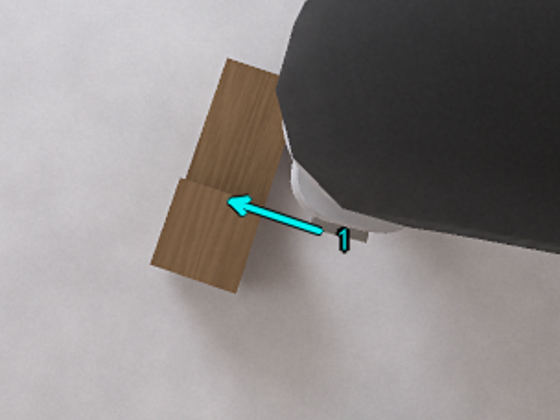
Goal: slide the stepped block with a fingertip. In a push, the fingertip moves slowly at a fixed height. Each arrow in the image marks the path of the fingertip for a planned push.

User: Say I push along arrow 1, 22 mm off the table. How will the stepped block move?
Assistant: It slides along with almost no turn.
